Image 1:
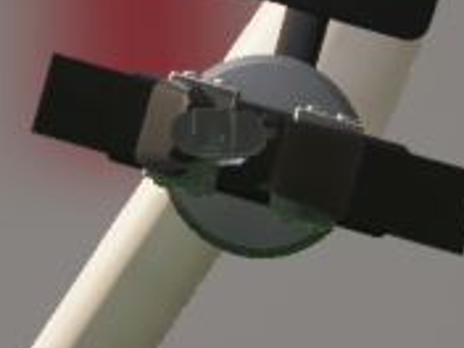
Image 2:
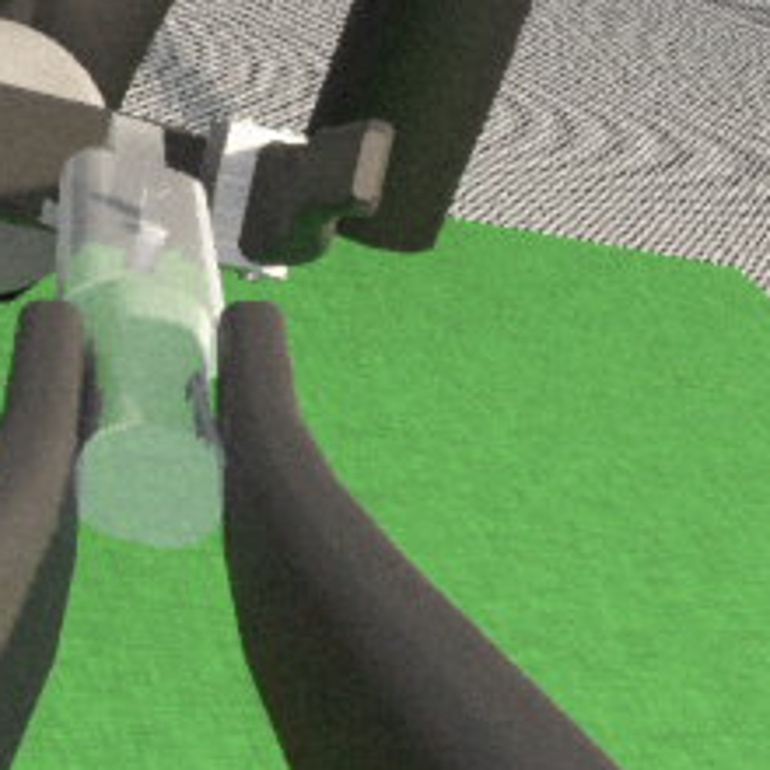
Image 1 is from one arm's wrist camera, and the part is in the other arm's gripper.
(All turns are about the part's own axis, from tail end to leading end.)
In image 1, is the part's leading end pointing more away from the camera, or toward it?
toward
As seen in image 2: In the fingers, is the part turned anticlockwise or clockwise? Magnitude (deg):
clockwise, 17°
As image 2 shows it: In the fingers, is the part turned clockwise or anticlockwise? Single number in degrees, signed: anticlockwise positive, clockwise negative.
-17
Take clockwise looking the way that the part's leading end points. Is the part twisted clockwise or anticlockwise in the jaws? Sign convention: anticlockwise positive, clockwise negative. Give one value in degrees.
-17
